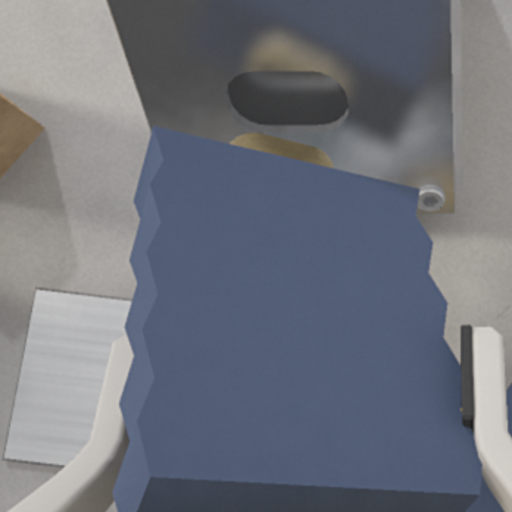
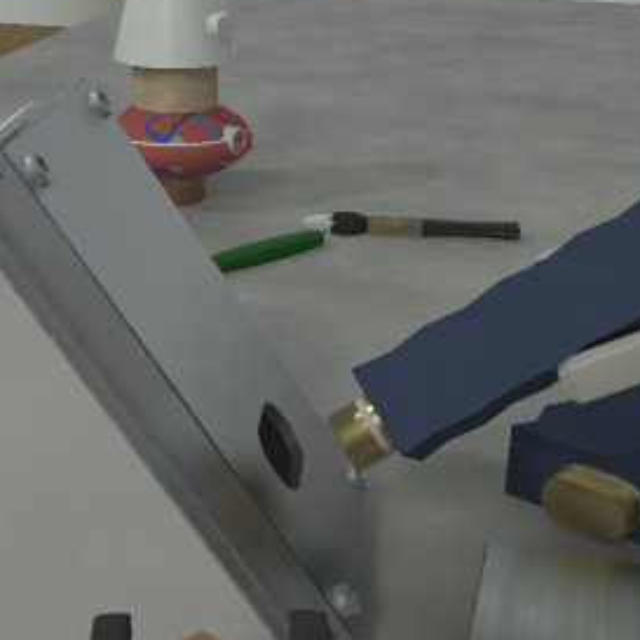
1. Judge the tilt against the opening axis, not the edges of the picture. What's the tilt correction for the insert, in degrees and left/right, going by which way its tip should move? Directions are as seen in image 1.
10° right
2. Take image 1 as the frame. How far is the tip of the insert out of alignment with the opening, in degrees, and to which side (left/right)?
10 degrees, left
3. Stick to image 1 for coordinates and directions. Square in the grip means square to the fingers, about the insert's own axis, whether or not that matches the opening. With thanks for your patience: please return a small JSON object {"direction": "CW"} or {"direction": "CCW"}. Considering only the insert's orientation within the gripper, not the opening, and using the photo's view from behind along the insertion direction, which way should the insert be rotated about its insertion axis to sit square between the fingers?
{"direction": "CCW"}
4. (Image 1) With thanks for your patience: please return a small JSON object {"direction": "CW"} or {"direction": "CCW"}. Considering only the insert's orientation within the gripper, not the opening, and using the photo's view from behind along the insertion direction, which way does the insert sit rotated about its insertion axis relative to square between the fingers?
{"direction": "CW"}
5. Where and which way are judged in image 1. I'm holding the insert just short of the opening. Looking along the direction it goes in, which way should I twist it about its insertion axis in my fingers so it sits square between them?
Counterclockwise
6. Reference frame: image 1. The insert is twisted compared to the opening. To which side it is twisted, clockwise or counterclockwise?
Clockwise
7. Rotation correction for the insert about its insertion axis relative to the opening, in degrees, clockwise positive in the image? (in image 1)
-26
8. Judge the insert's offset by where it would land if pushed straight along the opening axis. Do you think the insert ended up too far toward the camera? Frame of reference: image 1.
No
